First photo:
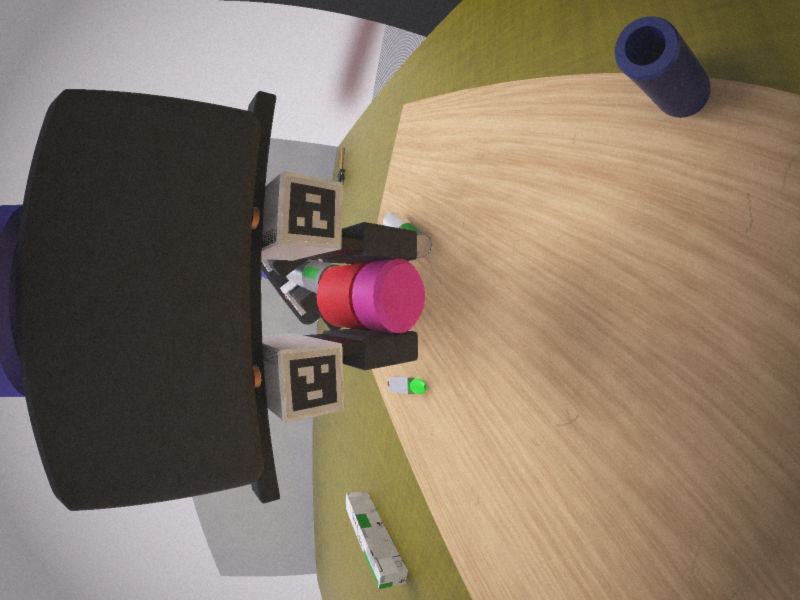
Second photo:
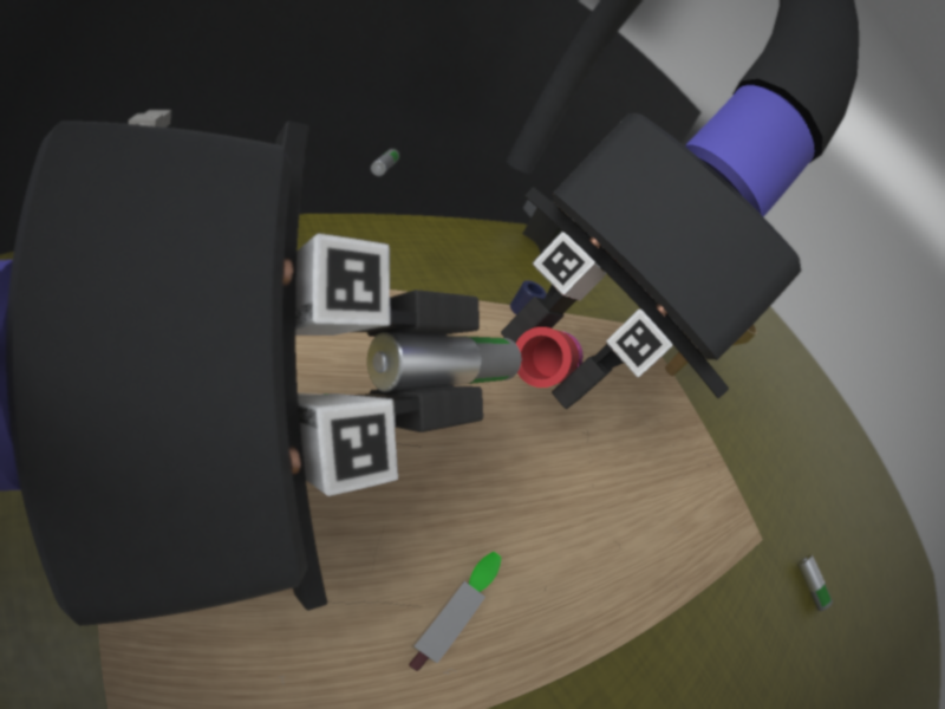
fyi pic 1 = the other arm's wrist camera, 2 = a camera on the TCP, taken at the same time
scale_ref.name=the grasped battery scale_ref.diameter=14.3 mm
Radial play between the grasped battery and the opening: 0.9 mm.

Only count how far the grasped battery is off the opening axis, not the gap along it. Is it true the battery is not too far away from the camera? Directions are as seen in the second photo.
No

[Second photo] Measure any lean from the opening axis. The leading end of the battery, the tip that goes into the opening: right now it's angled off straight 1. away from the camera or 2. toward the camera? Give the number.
2

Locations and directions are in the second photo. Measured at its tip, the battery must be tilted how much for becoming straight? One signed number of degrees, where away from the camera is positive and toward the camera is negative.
+15°

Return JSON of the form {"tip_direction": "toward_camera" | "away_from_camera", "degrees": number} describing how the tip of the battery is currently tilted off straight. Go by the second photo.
{"tip_direction": "toward_camera", "degrees": 15}
